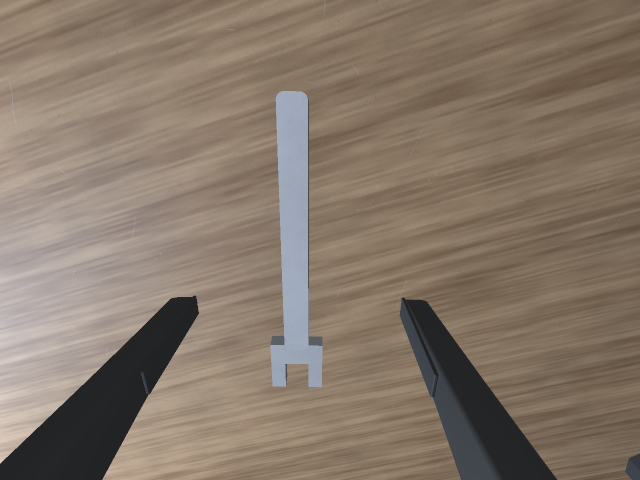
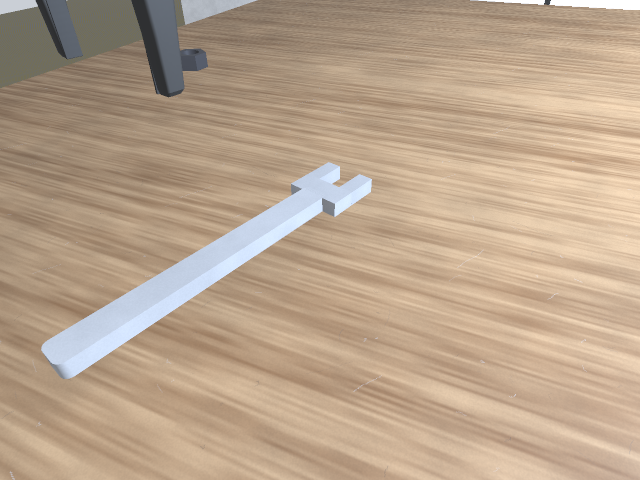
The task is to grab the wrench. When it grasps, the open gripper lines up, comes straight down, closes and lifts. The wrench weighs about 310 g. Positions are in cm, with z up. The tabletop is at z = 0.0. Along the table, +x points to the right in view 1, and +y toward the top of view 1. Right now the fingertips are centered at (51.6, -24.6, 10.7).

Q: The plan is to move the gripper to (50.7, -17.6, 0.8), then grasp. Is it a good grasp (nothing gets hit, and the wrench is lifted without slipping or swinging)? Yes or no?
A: No
